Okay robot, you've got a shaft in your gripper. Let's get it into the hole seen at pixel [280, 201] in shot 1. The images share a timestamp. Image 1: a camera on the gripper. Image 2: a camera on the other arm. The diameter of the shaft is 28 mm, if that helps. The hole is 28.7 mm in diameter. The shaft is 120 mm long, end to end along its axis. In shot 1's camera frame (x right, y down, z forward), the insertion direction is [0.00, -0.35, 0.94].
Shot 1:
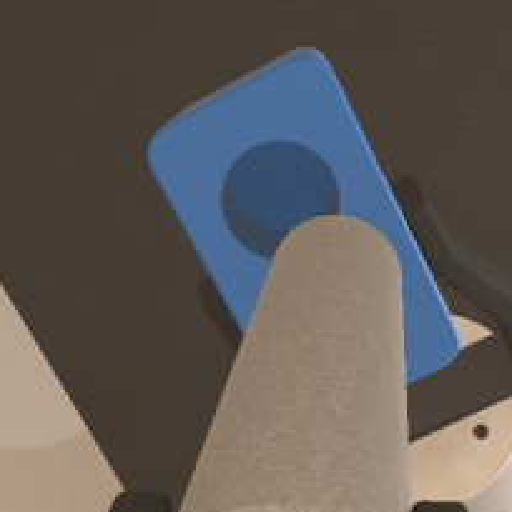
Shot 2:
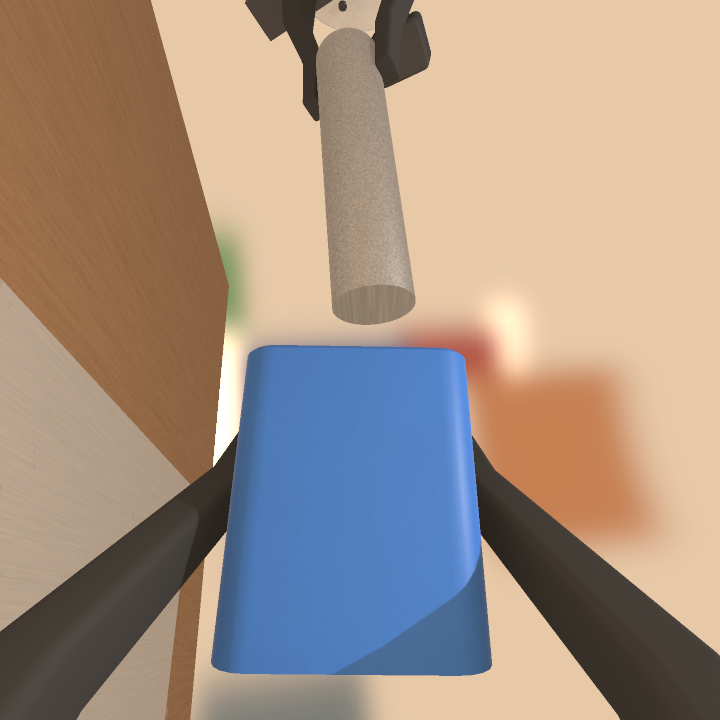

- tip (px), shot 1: [335, 278]
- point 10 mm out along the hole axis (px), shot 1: [279, 209]
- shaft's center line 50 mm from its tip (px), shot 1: [321, 367]
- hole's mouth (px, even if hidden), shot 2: [354, 409]
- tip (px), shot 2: [373, 306]
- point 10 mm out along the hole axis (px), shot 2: [355, 382]
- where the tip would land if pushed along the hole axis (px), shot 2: [374, 398]
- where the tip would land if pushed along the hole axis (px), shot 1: [331, 246]
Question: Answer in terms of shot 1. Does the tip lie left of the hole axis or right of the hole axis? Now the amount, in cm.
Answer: right, 1.23 cm
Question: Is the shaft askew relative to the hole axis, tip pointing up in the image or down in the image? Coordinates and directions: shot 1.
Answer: up
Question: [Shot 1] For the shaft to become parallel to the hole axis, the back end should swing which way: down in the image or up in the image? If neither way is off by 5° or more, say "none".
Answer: none
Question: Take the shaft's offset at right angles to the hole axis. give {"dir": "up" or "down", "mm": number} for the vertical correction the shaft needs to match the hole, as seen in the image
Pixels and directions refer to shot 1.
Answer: {"dir": "up", "mm": 11.0}
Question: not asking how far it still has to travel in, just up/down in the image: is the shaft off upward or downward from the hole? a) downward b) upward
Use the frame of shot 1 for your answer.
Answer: a
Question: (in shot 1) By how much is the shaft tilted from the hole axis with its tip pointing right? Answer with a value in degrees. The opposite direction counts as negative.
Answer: 5
